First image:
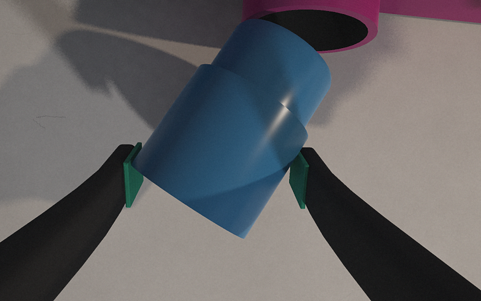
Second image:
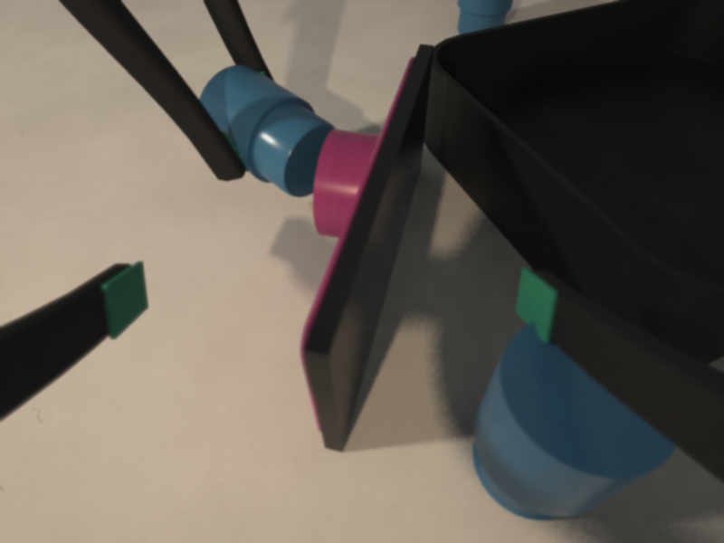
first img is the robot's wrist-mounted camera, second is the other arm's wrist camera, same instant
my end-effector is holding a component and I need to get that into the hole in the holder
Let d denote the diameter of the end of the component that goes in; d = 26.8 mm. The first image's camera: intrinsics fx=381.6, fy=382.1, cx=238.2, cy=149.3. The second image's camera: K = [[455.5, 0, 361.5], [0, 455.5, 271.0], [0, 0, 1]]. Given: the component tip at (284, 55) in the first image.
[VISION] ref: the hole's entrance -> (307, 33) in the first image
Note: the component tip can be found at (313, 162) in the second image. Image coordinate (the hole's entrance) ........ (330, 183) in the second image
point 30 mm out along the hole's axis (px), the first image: (298, 152)
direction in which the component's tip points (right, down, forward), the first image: [0.54, -0.83, 0.13]
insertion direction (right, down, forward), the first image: [0.08, -1.00, 0.04]
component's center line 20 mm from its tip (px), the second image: (273, 135)
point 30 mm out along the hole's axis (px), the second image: (243, 169)
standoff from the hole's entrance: 0.007 m
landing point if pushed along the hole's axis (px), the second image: (334, 165)
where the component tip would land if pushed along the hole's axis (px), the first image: (286, 27)
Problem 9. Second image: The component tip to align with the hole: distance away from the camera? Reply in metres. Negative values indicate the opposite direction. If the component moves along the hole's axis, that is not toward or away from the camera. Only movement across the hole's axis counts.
-0.003
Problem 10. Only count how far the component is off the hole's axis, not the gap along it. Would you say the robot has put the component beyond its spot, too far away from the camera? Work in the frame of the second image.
Yes
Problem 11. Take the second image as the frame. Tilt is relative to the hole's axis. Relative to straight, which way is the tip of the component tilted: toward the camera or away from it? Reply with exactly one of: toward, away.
toward
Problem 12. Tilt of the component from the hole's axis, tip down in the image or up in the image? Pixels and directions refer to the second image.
down
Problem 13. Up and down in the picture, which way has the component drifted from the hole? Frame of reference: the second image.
Up
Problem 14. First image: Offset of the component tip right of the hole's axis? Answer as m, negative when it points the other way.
-0.005
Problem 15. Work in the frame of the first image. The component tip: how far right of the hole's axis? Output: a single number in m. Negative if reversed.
-0.005
